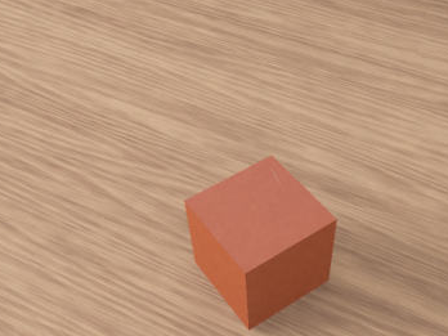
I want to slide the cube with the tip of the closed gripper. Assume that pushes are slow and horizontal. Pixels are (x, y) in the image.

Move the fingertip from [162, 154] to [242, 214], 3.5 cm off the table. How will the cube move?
It slides along with almost no turn.
